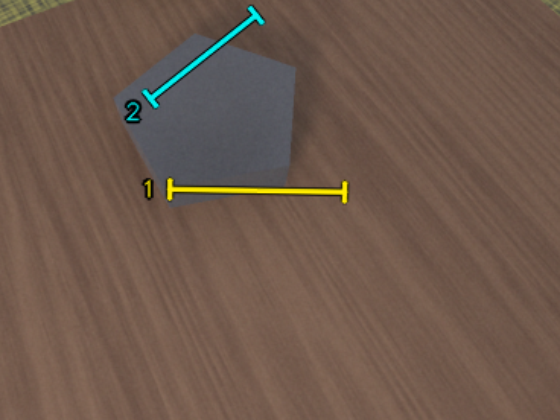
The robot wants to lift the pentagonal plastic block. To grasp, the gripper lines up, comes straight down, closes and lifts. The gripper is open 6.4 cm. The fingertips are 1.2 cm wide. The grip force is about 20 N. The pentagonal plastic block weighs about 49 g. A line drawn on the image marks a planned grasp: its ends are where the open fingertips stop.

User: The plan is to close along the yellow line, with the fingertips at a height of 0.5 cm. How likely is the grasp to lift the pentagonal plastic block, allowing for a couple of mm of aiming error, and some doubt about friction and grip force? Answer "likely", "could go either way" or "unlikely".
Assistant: unlikely
